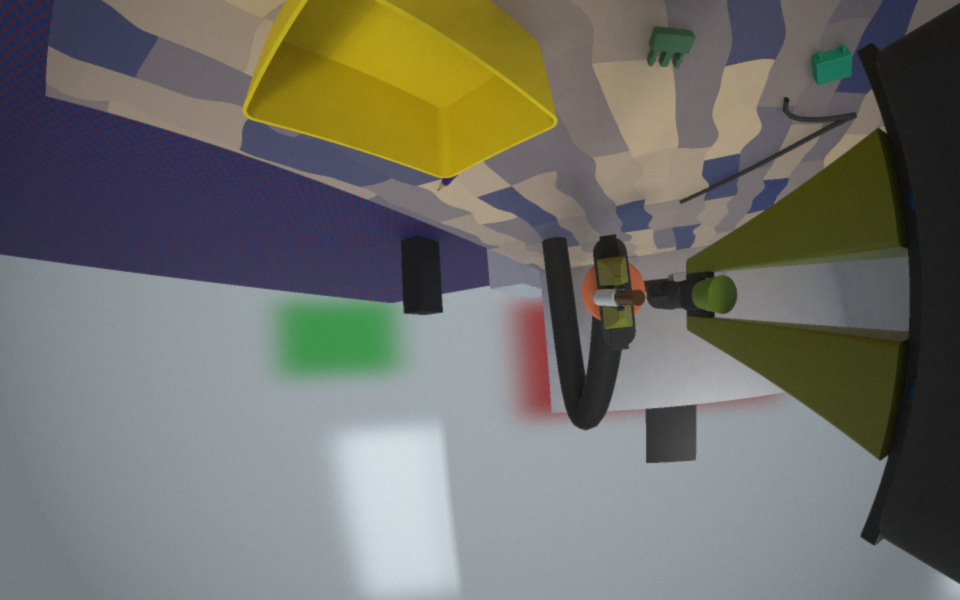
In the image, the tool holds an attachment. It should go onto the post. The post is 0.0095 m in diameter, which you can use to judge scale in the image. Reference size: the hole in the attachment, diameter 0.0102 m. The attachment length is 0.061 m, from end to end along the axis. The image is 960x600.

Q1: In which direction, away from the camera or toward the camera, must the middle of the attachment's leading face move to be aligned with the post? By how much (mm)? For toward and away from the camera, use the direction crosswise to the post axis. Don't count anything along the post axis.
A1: 0 mm
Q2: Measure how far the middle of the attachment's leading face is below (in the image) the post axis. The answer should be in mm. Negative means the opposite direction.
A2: -1
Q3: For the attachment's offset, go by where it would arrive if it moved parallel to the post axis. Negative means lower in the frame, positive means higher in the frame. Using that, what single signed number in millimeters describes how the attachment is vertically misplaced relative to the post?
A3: +1 mm
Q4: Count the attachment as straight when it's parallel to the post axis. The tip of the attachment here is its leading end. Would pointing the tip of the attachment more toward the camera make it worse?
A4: No
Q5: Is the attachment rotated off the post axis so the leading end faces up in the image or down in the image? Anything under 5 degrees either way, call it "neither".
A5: neither
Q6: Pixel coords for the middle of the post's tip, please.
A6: (638, 297)
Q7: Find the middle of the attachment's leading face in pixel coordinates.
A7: (658, 295)
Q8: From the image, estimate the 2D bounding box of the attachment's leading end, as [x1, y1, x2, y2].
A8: [646, 281, 669, 308]
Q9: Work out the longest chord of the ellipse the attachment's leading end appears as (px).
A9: 27 px
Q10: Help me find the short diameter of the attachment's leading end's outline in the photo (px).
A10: 23 px
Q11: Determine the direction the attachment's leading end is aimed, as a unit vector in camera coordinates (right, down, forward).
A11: [0.06, -0.01, 1.00]
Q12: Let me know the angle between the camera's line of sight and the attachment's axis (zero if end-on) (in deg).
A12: 24.9 degrees
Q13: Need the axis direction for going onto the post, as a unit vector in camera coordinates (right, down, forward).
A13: [-0.01, -0.01, 1.00]
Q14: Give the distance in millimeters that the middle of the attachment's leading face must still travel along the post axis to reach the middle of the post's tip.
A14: 25 mm
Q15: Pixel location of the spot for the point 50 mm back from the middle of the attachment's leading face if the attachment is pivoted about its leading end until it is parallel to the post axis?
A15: (715, 294)
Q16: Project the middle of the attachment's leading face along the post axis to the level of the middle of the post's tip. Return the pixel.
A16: (638, 295)
